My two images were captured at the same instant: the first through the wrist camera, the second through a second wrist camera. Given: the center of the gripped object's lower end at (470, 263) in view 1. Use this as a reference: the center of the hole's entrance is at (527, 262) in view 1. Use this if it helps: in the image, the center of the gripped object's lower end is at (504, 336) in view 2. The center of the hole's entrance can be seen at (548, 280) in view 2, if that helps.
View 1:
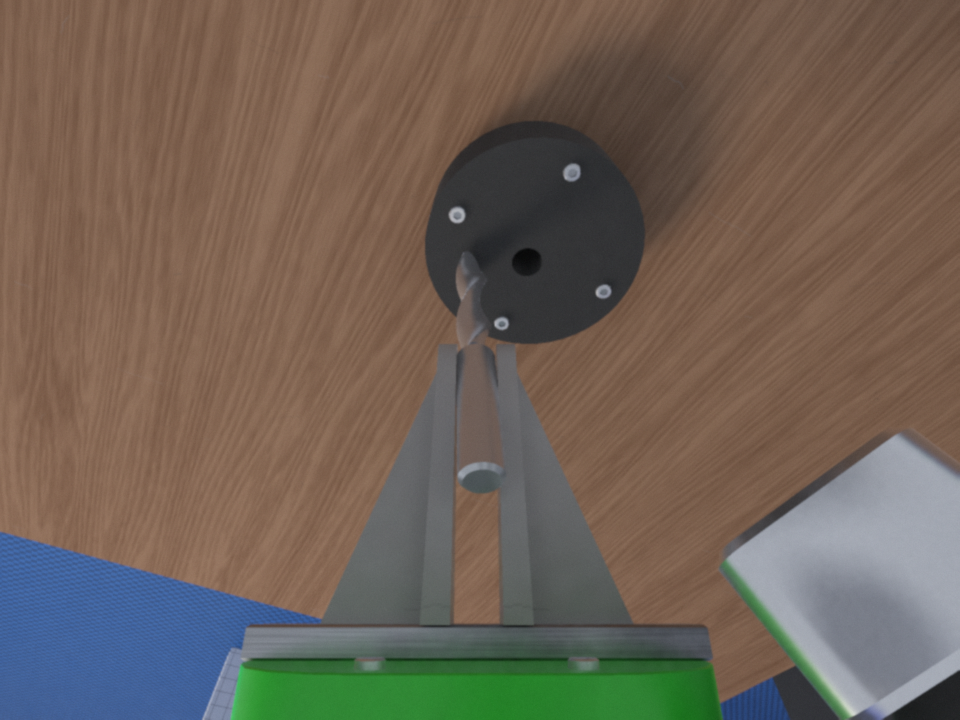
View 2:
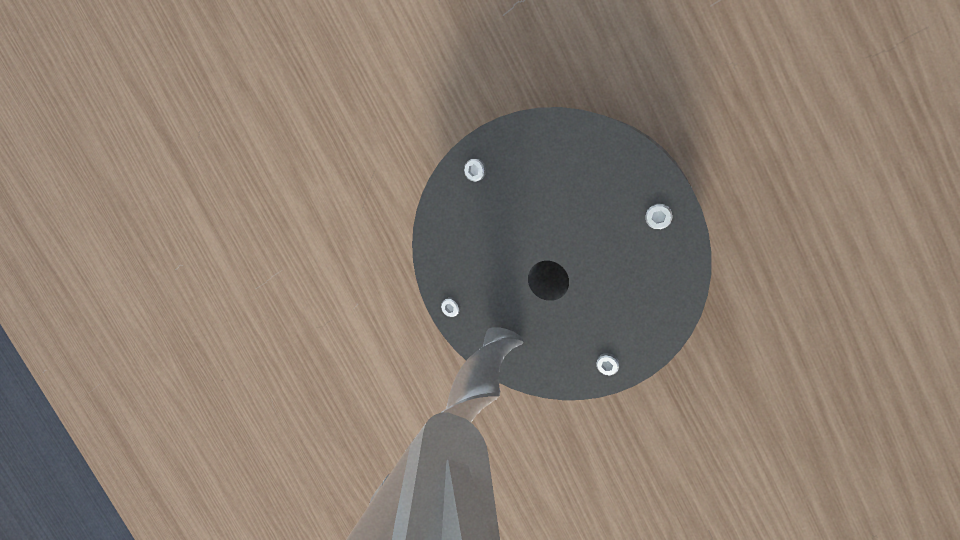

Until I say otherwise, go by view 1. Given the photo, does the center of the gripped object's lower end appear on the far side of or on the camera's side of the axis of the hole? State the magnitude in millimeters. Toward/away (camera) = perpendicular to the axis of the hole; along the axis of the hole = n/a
camera's side, 1 mm

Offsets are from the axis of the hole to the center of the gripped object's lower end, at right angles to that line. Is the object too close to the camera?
Yes.

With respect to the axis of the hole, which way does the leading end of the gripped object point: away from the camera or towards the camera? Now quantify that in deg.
towards, 5°

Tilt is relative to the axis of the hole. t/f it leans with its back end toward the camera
false
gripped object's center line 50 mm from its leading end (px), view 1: (475, 363)
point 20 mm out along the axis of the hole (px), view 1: (531, 290)
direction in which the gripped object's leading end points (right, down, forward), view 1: [-0.04, -0.64, 0.77]
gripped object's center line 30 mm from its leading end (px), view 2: (467, 403)
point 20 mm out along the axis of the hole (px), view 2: (523, 311)
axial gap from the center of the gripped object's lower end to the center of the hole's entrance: 2 mm
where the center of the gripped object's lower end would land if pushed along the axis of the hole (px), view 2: (507, 333)
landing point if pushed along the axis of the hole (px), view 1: (470, 261)
